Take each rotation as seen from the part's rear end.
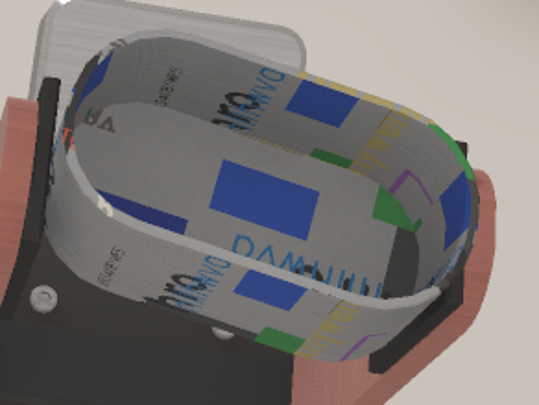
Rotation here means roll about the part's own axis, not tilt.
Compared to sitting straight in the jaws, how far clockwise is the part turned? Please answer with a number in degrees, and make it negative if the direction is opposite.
-11
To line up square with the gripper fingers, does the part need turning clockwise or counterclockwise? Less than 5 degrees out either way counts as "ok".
Clockwise
